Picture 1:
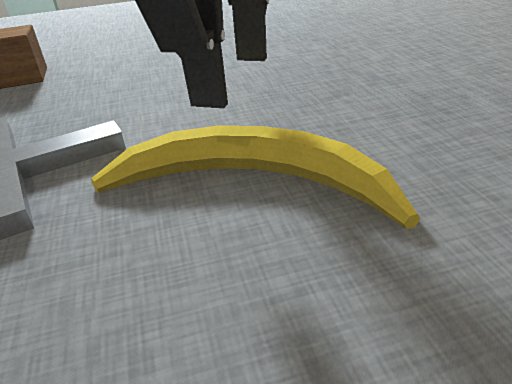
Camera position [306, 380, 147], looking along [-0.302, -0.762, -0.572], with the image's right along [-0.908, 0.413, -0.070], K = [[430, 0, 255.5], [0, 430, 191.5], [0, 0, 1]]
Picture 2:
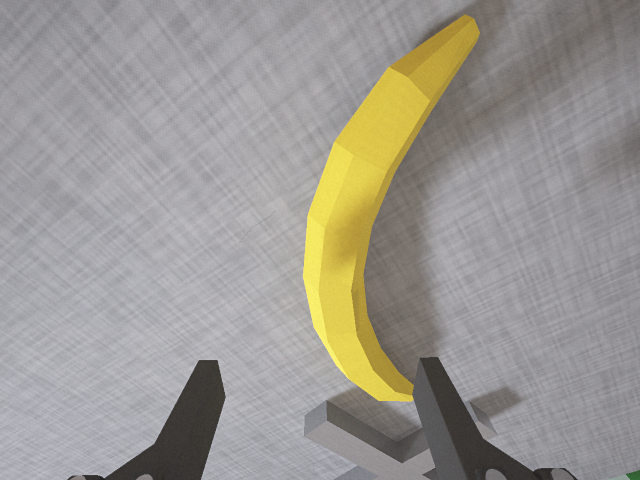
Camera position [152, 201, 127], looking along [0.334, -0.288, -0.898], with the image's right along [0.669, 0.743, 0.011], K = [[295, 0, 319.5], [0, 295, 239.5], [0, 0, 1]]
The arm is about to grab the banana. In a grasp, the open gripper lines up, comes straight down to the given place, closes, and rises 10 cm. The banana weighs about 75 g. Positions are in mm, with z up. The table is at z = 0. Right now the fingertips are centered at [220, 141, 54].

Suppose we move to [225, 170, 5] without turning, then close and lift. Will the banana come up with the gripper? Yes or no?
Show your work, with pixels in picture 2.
Open fingertips: [298, 268] and [440, 267]
Their height above the table: 5 mm
Way in: clear.
The fingers overlap it by 20 mm from their tips.
Width at the pads: 28 mm
Once gripped, the pads press on it about 5° from head-on.
Weight: about 75 g
Center of mass: [358, 273], 12 mm horizontally from the middle of where it's gripped
The pads can hold that.
Answer: Yes
